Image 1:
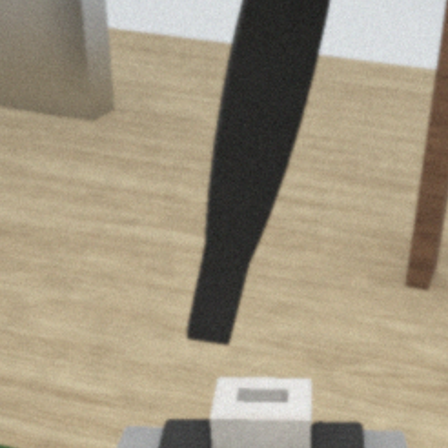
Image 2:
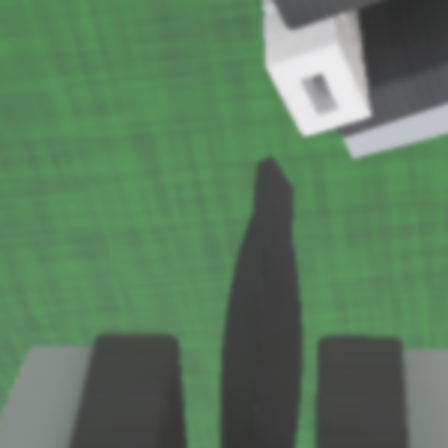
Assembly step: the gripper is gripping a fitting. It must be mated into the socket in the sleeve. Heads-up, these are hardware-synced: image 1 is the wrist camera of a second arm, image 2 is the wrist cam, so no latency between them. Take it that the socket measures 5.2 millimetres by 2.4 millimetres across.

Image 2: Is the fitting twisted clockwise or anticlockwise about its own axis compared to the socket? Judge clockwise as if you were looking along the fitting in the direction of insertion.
Anticlockwise

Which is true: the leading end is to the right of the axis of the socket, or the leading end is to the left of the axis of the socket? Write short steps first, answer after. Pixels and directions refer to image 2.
Leading end at [275, 174], socket at [319, 94]
Gap along the axis ≈ 2.4 mm
Pushed straight in, it lands at [274, 158]
Its miss has a component of 49.8 px to the left
Scale that way ≈ 10.19 px/mm
Offset = 49.8 / 10.19 = 4.9 mm
=> Left

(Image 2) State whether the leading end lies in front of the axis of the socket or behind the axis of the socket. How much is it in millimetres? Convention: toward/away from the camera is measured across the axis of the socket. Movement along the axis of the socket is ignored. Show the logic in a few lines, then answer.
Image 2: leading end at [275, 174], socket at [319, 94]
Image 1: leading end at [207, 338], socket at [262, 395]
Let g be the gap along the axis, d the offset away from image 2's camera, and s the offset to the right in image 2
s ≈ -4.9 mm
In image 2 it looks 7.4 mm out along the axis: 0.68 g + 0.74 d + 0.02 s = 7.4
In image 1 it looks -5.7 mm across the axis (right is positive): -0.93 d - 0.37 s = -5.7
Solving: g = 2.2 mm, d = 8.1 mm
=> Behind, 8.1 mm

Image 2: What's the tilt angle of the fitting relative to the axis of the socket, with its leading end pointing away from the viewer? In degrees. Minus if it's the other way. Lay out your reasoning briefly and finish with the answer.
Leading end at [275, 174]
30 mm back along its center line: [261, 373]
If it were straight, that would be at [291, 431]
The difference has a component of 50.1 px toward the viewer
At about 6.77 px/mm, that's 50.1 / 6.77 = 7.4 mm
Its back end leans asin(7.4 / 30) = 14° that way, so its leading end points away from the viewer
=> 14
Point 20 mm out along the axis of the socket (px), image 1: [257, 206]
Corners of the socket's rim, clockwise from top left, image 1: [237, 388], [288, 389], [288, 402], [235, 401]
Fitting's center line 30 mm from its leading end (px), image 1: [274, 49]
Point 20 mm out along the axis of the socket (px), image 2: [335, 253]
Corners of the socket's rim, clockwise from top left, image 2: [298, 79], [322, 71], [340, 109], [317, 116]
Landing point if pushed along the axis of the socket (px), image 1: [209, 356]

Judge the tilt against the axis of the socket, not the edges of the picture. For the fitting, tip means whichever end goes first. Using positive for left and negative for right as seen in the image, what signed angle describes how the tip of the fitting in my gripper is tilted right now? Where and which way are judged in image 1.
15°

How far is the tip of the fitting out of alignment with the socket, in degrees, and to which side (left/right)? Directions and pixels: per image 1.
15 degrees, left

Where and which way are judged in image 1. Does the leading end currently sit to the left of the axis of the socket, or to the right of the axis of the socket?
Left

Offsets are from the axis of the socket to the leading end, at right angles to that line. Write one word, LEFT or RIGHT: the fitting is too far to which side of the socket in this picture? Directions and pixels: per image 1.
LEFT
